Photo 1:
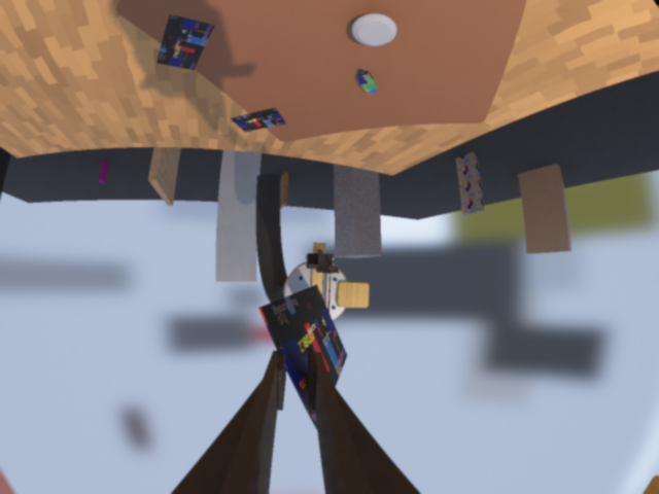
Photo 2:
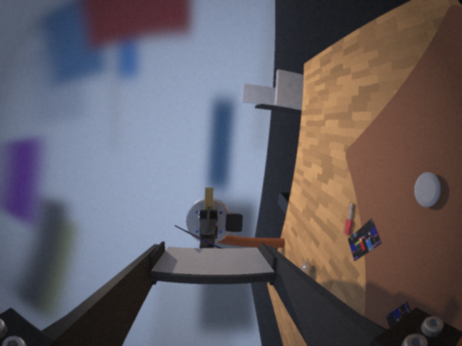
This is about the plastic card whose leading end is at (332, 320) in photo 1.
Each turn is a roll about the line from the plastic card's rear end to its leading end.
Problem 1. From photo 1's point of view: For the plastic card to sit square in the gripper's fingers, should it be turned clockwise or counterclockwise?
Clockwise

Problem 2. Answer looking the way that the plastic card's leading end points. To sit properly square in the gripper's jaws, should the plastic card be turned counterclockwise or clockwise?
Clockwise

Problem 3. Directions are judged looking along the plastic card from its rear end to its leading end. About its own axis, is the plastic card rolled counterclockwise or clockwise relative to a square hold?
Counterclockwise

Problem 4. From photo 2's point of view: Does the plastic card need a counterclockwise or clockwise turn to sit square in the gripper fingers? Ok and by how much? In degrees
26 degrees counterclockwise
